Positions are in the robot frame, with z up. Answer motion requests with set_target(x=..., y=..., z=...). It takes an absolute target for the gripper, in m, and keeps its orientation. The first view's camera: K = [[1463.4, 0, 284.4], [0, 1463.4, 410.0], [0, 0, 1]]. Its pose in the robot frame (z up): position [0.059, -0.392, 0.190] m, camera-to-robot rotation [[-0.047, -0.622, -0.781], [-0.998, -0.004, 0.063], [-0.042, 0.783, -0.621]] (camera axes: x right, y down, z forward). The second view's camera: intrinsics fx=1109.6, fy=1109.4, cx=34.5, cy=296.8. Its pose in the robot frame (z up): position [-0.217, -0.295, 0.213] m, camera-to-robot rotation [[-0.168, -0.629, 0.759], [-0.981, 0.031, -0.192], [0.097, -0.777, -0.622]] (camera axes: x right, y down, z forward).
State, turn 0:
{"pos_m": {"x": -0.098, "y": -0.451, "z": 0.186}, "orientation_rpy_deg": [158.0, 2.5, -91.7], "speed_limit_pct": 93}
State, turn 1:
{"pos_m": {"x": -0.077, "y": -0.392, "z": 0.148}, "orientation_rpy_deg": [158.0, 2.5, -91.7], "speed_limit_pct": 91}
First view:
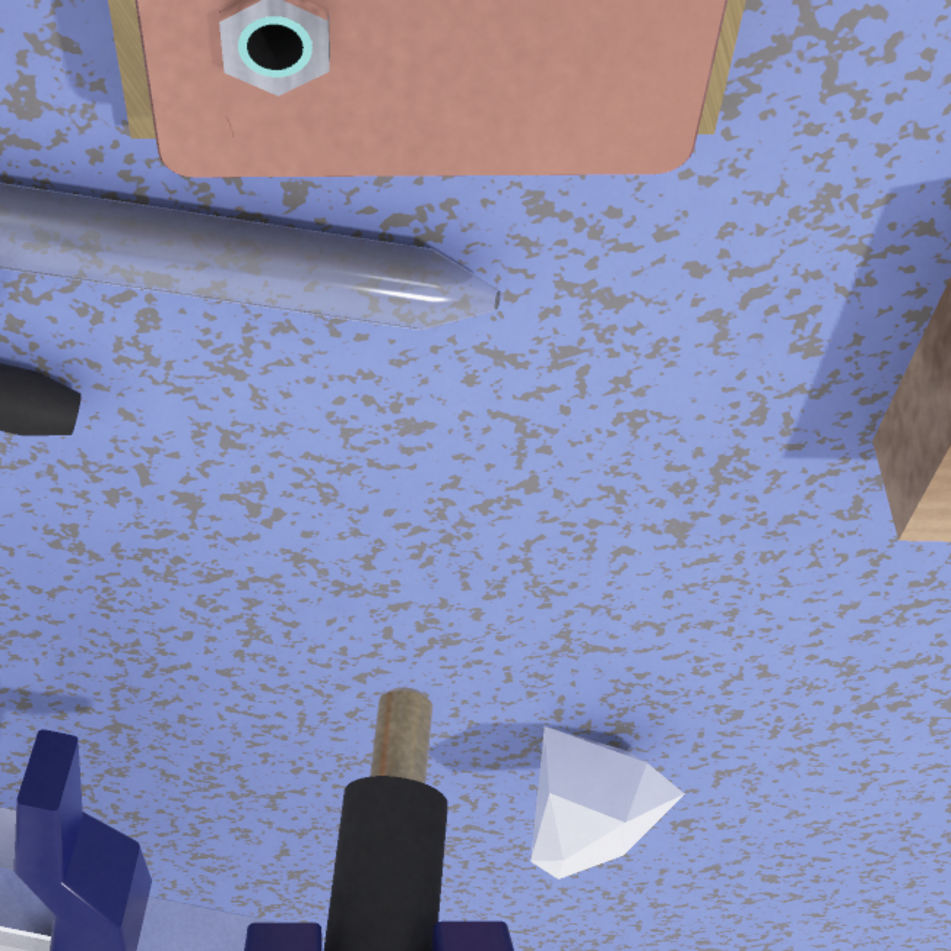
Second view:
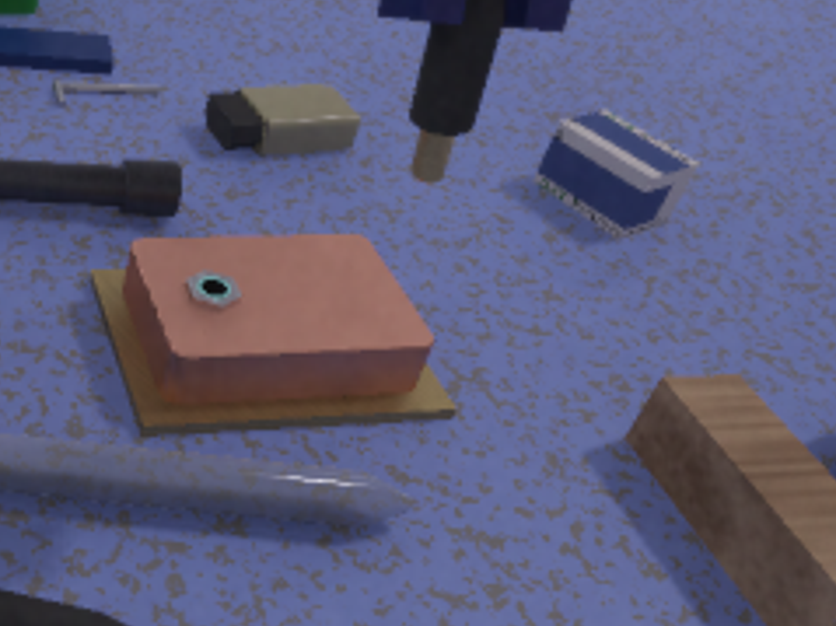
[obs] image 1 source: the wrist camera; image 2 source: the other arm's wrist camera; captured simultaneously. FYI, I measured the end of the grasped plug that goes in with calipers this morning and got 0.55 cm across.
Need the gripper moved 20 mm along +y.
set_target(x=-0.077, y=-0.372, z=0.148)
